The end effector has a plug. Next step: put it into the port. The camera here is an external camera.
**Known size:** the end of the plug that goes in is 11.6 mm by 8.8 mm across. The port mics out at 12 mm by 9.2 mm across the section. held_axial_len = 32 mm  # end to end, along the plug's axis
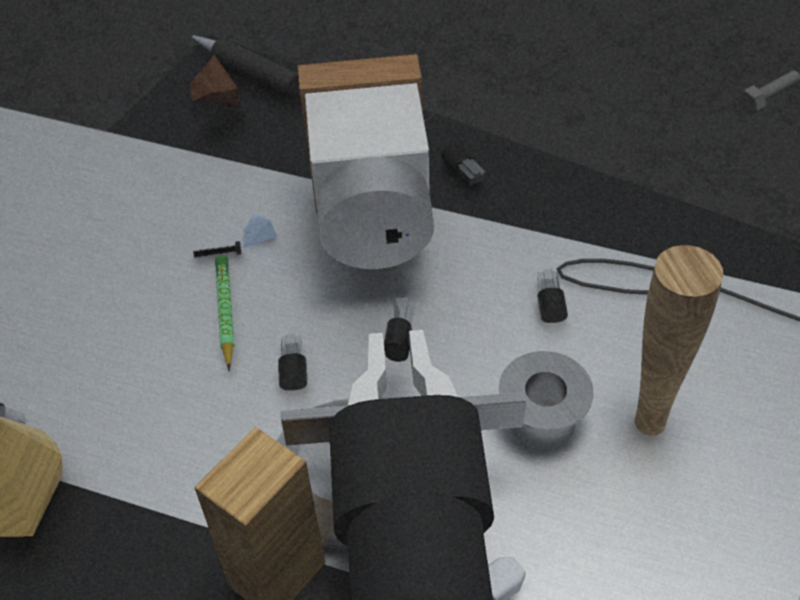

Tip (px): x=403, y=304
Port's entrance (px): x=392, y=236
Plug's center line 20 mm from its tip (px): x=398, y=334
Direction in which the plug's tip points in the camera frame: [0.13, -0.76, 0.64]
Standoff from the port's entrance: 48.5 mm
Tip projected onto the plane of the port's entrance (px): x=394, y=237

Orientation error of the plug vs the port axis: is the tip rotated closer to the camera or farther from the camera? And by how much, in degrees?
1.4 degrees farther

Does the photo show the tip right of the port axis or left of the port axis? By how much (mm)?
1.2 mm right

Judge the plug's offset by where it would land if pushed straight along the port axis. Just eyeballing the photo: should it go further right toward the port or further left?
It should go further left.
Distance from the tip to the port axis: 1.8 mm
